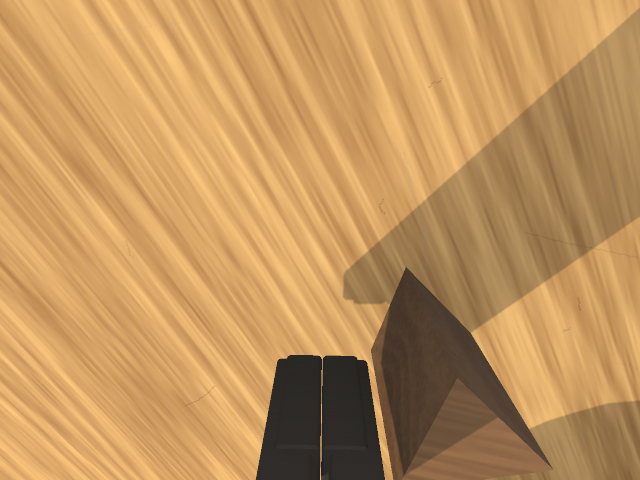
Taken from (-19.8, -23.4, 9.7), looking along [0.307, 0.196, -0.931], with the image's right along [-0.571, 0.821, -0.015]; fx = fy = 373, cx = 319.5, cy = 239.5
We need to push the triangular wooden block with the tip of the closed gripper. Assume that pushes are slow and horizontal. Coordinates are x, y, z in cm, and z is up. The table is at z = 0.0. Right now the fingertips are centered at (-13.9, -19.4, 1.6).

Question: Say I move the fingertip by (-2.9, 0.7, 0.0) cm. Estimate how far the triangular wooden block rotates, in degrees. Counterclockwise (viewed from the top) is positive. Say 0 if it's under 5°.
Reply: -14
